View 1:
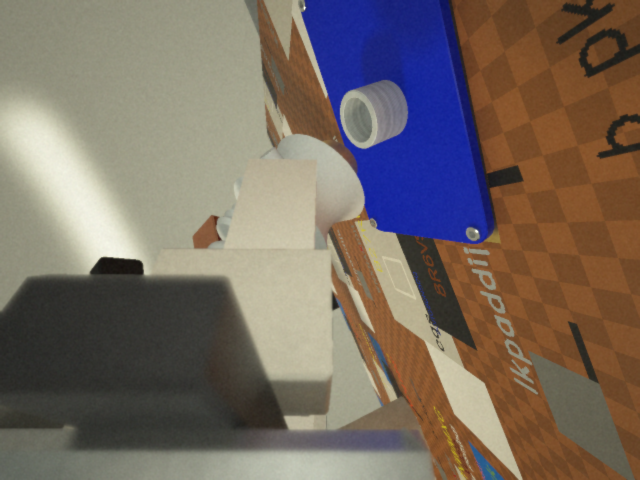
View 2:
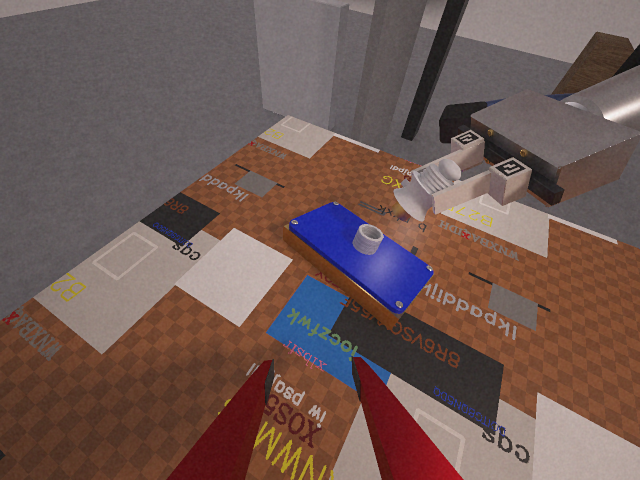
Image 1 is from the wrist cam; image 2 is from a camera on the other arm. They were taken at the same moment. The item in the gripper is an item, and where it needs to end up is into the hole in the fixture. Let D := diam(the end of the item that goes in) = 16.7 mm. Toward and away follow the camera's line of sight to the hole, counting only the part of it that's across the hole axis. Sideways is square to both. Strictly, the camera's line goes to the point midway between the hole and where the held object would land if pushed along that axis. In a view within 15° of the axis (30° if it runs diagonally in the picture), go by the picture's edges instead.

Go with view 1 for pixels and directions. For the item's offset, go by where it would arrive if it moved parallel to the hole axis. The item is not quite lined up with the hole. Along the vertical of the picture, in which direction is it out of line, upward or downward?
Downward
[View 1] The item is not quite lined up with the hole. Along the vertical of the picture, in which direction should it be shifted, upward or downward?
Upward
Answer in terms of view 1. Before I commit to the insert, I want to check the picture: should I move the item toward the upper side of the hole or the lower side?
Move it toward the upper side in the picture.
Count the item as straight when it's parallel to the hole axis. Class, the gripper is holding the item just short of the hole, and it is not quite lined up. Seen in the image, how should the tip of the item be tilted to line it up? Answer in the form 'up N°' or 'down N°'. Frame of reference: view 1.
down 18°
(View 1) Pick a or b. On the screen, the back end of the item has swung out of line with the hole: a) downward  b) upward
a
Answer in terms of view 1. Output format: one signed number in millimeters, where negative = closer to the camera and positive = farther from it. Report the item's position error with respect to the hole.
-11.8
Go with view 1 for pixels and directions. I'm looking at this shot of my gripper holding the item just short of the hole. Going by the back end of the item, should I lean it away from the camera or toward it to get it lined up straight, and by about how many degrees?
Away from the camera, 11°
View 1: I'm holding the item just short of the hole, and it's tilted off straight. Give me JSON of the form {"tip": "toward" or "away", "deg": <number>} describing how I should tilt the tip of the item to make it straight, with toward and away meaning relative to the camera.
{"tip": "toward", "deg": 11}
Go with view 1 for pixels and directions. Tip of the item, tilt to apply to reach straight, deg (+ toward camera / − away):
11°
